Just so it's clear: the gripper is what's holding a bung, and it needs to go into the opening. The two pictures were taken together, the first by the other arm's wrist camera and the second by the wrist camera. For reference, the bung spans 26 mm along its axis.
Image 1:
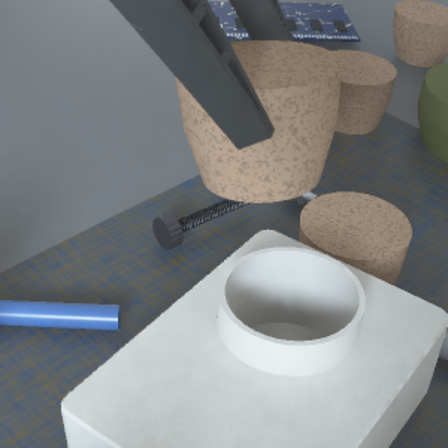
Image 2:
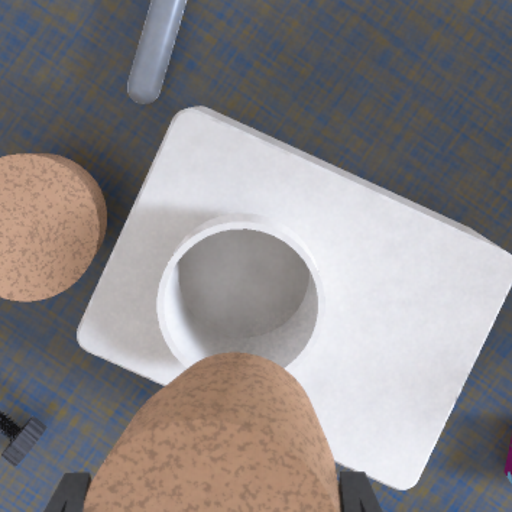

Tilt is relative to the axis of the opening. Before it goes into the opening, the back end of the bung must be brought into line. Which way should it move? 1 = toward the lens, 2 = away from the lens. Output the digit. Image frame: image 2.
1

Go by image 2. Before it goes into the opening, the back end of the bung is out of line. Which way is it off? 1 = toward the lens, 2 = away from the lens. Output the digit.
2

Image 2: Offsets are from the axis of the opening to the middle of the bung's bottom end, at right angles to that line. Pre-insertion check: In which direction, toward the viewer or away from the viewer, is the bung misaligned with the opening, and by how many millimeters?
Away from the viewer, 9.9 mm

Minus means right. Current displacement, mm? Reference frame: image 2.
-1.2 mm

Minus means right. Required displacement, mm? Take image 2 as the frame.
1.2 mm

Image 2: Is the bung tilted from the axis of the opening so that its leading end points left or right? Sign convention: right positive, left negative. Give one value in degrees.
6

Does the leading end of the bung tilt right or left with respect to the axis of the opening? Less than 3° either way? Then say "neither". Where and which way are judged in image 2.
right
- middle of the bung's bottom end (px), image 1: (261, 175)
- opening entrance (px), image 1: (292, 292)
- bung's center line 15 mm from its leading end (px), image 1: (259, 113)
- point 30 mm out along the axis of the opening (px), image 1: (304, 193)
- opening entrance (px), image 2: (241, 305)
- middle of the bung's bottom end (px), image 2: (239, 424)
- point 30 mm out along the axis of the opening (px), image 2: (236, 359)
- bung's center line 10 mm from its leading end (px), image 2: (229, 462)
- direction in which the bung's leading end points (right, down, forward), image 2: [0.11, -0.15, 0.98]
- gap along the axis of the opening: 33.4 mm
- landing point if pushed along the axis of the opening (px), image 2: (243, 350)
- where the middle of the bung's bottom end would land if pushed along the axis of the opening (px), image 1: (252, 288)
